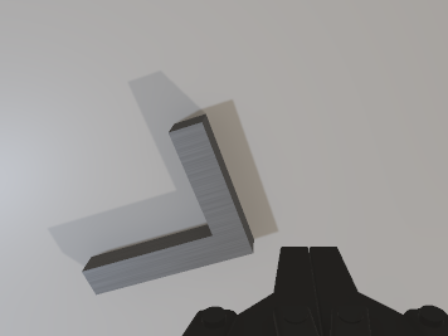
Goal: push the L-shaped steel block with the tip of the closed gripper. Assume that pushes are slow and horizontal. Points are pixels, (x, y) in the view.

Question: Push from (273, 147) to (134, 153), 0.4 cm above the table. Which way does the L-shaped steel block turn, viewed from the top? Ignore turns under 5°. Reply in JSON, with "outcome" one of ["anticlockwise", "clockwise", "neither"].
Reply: {"outcome": "anticlockwise"}
